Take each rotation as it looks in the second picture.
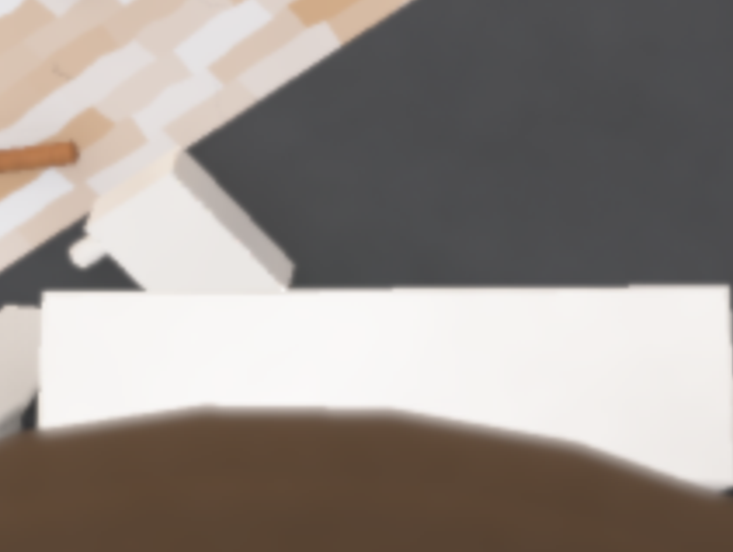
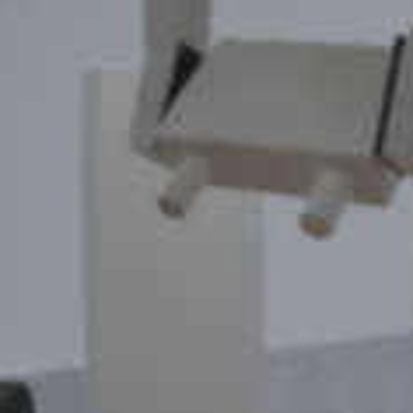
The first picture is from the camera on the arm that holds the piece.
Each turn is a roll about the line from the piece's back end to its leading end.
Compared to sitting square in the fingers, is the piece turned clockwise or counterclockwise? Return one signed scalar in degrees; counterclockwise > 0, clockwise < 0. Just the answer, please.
-5.8
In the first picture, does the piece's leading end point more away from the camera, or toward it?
away
